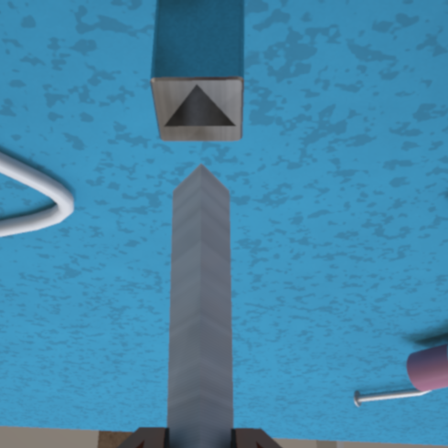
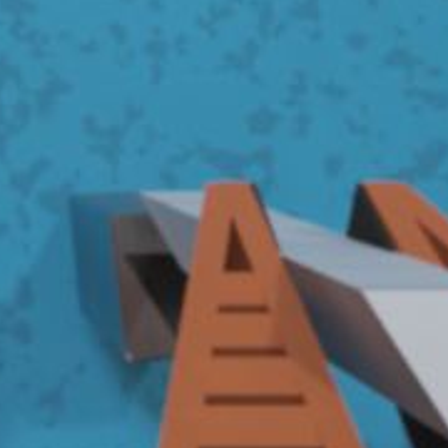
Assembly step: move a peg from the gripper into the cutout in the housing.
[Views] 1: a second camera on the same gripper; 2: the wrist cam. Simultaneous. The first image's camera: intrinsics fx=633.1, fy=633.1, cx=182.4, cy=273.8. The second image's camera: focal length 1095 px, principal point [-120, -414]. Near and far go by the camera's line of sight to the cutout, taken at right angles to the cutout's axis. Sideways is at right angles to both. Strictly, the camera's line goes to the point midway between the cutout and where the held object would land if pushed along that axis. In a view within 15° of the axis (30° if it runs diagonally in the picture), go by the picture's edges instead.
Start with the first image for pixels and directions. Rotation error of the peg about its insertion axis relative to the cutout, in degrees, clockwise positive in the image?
+2
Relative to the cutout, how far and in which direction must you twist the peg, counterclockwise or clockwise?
Twist it 2° counterclockwise.
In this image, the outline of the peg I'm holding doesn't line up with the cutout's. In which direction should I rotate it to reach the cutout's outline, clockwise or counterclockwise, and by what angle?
Counterclockwise, 2°.
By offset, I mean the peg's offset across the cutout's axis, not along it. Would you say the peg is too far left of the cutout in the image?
No
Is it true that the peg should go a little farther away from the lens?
No
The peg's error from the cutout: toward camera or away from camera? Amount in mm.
Away from camera, 8.8 mm.
